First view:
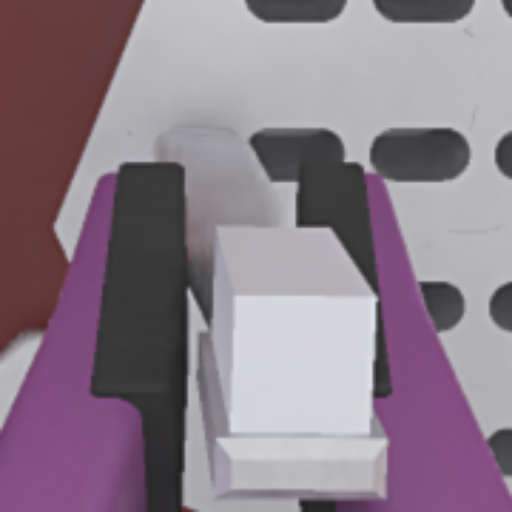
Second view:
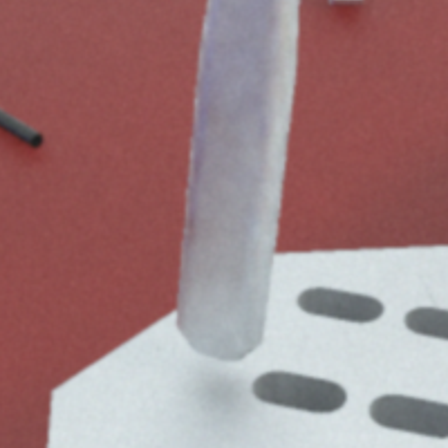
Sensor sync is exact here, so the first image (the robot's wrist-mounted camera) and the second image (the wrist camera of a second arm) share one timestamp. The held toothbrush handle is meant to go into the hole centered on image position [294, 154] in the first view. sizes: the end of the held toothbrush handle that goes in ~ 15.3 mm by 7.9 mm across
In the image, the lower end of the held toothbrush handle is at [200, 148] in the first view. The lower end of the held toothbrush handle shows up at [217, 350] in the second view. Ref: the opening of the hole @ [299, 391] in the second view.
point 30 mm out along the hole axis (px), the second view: [302, 241]
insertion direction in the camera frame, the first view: [0.00, -0.21, 0.98]
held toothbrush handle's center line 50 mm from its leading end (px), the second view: [245, 83]
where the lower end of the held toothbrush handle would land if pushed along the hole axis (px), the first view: [201, 143]
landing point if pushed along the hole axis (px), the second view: [218, 367]
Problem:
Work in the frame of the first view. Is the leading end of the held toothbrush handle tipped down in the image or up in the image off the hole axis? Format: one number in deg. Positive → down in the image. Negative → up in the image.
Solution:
+4
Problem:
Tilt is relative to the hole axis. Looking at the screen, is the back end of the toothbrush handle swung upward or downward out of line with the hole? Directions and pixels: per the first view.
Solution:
upward
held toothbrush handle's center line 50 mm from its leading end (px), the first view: [219, 210]
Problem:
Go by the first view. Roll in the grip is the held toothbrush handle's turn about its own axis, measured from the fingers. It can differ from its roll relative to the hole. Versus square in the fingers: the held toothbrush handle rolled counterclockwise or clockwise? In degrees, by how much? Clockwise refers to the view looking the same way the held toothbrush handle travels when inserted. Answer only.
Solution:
clockwise, 2°
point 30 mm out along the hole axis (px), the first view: [302, 203]
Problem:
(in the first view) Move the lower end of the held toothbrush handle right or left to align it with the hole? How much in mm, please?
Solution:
right, 15.1 mm
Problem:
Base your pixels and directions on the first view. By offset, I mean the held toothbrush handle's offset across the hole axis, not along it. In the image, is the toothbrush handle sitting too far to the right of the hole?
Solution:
No
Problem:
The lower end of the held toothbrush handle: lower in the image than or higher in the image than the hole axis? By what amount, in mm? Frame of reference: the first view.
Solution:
higher, 1.9 mm
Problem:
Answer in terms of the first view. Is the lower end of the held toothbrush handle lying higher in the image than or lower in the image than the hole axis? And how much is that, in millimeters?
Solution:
higher, 1.9 mm
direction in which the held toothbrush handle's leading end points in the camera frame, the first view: [-0.08, -0.14, 0.99]
